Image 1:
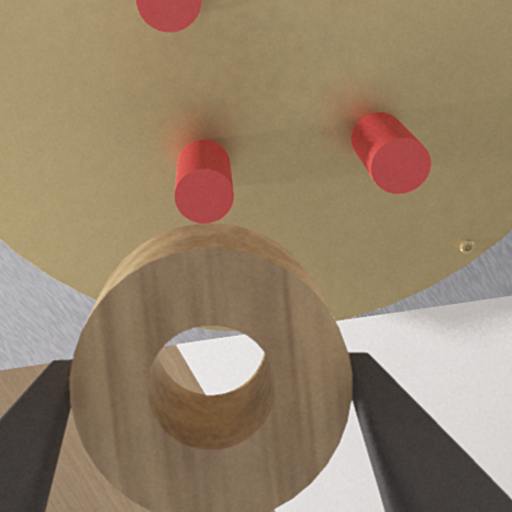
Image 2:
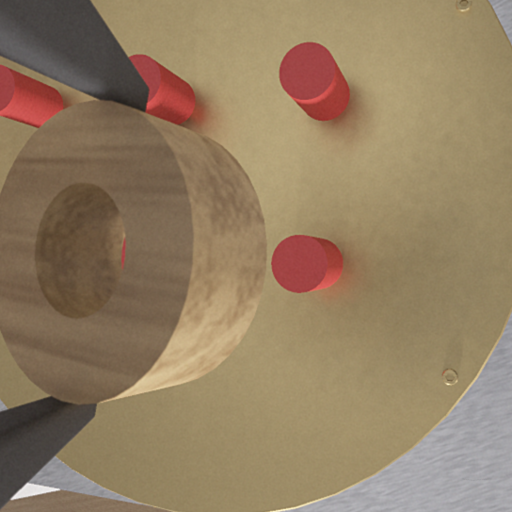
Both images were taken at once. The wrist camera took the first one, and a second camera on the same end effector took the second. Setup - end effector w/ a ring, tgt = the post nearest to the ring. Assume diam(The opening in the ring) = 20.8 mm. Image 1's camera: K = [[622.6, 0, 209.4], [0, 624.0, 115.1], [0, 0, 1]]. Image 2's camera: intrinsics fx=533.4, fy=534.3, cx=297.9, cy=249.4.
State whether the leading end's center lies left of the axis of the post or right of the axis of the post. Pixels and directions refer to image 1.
right

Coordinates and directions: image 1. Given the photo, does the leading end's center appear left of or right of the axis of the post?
right

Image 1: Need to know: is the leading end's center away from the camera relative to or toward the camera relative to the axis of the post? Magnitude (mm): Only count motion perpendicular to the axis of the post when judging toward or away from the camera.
toward, 5.1 mm

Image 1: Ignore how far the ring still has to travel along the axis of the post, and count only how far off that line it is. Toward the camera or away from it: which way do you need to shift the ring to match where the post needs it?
Away

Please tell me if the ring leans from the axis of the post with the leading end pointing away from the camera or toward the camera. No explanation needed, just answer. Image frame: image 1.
away
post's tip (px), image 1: (204, 196)
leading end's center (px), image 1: (210, 341)
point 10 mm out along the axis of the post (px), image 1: (204, 211)
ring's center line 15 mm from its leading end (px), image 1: (211, 379)
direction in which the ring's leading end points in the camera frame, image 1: [0.00, -0.06, 1.00]
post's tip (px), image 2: (298, 263)
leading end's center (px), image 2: (161, 255)
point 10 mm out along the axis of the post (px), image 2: (290, 263)
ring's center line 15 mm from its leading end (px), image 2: (93, 251)
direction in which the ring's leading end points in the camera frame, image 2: [0.49, 0.06, 0.87]
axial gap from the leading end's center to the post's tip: 76.4 mm
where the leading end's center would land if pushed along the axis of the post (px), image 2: (284, 258)
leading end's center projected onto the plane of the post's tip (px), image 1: (206, 181)

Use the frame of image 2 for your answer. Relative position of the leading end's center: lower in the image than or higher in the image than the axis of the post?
higher
